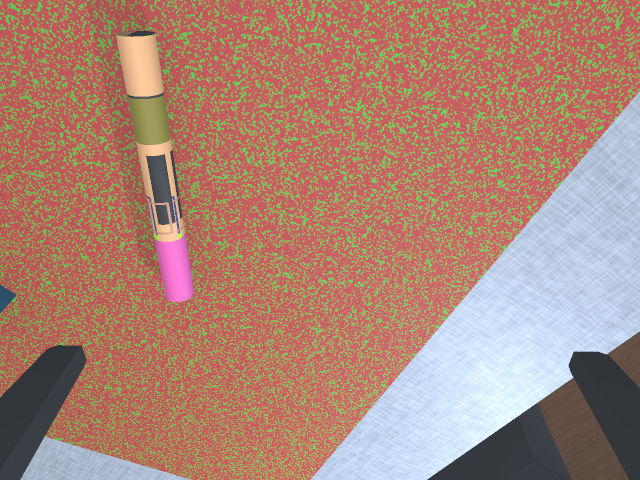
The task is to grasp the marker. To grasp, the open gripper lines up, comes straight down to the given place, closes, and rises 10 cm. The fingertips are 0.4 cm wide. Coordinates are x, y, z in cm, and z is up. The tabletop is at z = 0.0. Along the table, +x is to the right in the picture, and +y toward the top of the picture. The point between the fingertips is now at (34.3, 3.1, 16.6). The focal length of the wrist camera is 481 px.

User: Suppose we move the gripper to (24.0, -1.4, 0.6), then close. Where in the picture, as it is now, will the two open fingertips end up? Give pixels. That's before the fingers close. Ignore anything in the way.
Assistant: (43, 187) and (210, 189)

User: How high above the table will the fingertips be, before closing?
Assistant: 0.6 cm

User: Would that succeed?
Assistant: Yes

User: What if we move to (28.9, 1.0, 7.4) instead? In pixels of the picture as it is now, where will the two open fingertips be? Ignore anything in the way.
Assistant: (63, 209) and (298, 211)

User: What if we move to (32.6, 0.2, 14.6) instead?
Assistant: (81, 378) and (431, 383)

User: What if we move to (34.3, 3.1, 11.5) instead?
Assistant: (167, 214) and (488, 216)
